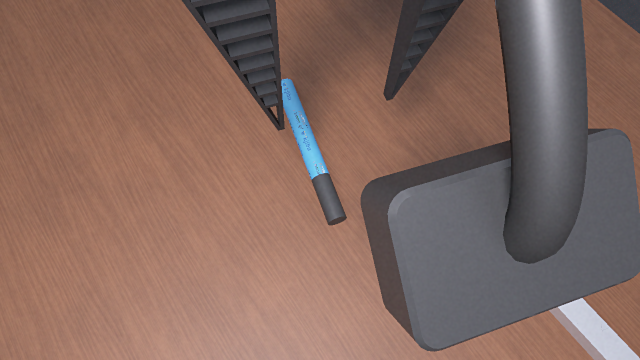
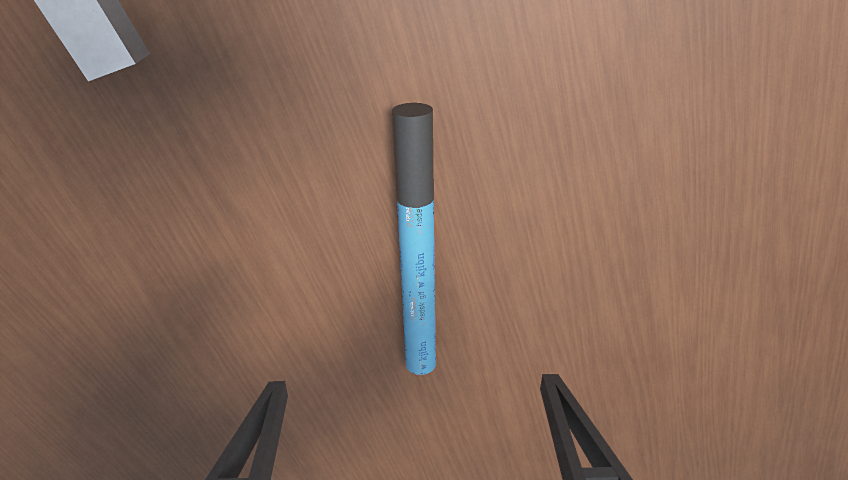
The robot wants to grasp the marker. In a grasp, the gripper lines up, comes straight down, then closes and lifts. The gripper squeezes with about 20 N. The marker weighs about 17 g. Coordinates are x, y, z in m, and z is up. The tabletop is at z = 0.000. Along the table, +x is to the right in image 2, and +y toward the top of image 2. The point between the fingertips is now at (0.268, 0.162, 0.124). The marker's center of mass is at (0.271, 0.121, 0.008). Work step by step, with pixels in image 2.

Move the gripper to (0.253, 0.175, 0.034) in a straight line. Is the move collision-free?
Path of the gripper's tip: (414, 385) to (369, 175)
Height above the table: 0.124 m to 0.034 m
Nothing is in the way.
Answer: Yes.
